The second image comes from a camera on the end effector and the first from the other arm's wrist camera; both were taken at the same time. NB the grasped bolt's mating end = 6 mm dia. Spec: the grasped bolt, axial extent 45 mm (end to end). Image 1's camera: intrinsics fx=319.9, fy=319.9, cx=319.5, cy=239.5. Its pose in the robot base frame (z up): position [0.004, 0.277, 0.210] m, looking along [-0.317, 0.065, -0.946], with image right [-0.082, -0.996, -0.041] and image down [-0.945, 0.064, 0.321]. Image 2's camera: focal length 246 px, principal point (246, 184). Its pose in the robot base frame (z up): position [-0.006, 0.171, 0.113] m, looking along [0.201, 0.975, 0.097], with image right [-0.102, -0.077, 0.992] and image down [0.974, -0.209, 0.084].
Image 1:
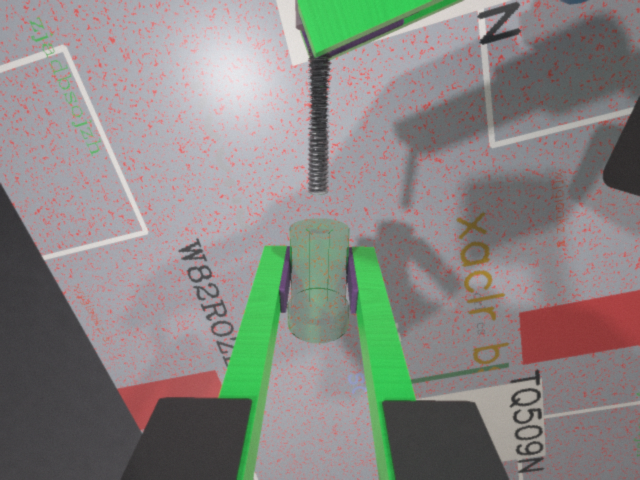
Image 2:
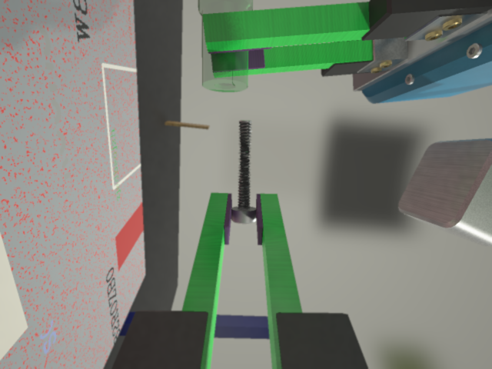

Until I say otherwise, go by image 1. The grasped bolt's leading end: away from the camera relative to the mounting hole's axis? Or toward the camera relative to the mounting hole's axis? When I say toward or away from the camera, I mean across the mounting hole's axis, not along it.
toward
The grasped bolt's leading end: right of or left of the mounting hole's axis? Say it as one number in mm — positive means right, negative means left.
-0.6
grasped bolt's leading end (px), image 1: (318, 192)
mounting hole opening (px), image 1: (319, 228)
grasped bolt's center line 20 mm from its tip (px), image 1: (318, 116)
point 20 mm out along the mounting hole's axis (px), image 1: (320, 166)
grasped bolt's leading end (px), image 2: (245, 121)
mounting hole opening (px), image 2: (225, 86)
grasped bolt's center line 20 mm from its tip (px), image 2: (244, 166)
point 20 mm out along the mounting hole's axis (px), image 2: (224, 133)
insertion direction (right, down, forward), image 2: [0.02, -0.99, -0.11]
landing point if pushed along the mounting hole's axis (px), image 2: (245, 87)
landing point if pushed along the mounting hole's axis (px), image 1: (317, 239)
